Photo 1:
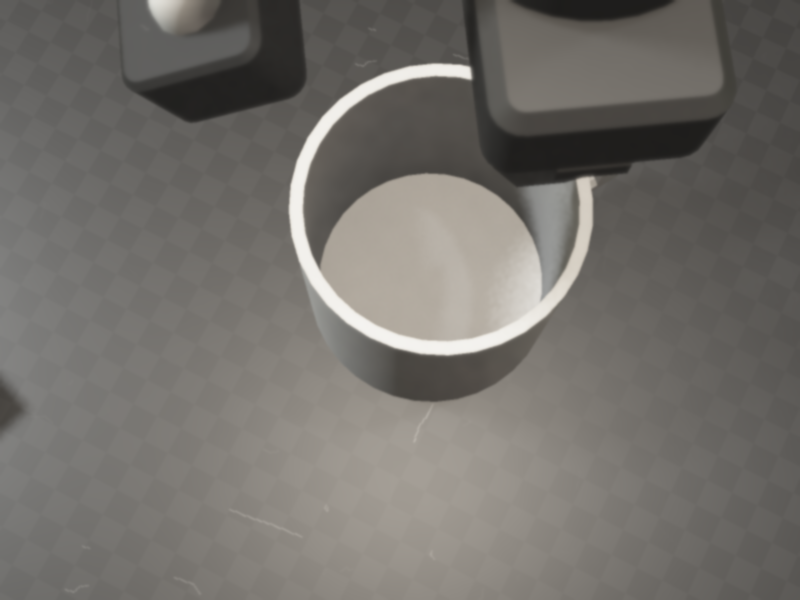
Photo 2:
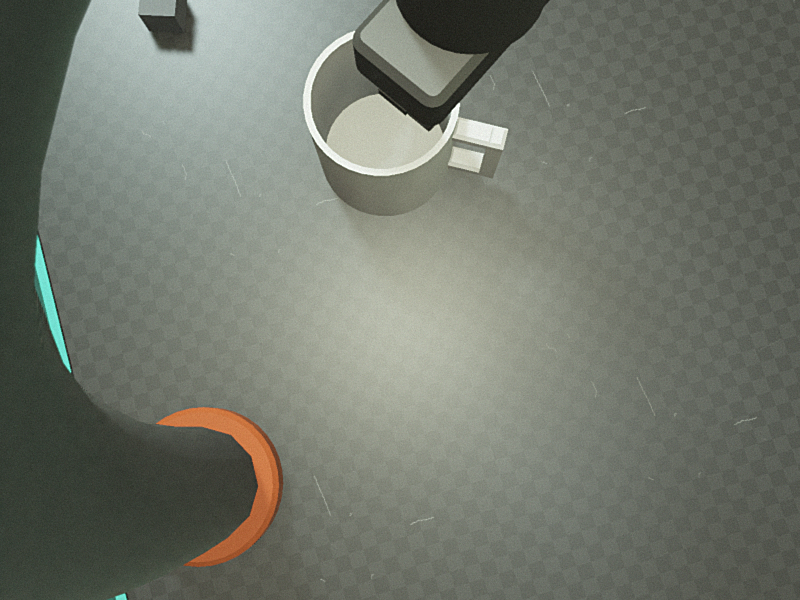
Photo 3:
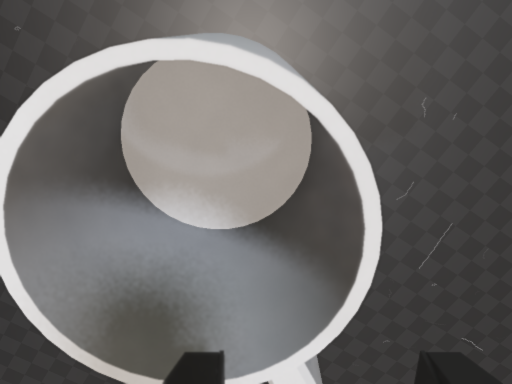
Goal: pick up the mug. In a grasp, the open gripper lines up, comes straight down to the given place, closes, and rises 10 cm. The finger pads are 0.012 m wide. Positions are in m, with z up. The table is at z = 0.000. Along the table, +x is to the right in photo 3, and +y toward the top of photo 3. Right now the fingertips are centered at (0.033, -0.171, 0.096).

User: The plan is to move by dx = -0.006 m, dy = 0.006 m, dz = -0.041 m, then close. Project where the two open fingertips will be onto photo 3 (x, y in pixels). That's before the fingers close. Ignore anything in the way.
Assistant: (212, 252) and (350, 253)

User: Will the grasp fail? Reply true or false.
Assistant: false

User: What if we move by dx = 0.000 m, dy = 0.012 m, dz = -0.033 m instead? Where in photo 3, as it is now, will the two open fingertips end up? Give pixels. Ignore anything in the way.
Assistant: (230, 248) and (378, 249)

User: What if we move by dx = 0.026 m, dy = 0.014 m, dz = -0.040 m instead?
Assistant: (321, 230) and (462, 231)
